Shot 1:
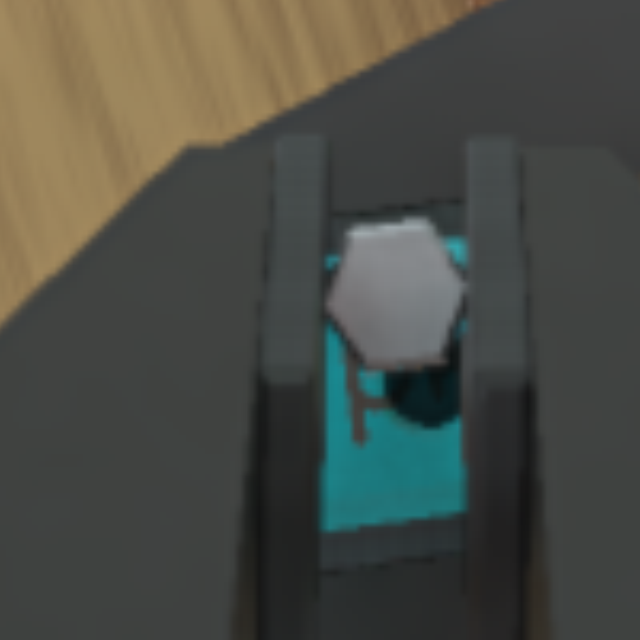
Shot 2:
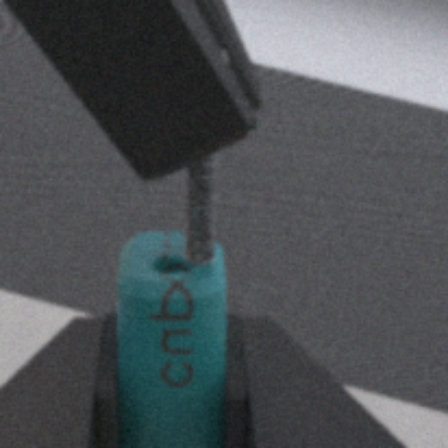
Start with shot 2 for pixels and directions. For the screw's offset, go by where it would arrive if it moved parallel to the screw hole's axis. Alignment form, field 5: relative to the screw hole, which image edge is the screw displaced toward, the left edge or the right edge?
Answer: Right edge
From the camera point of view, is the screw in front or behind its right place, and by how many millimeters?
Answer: Behind, 1.4 mm
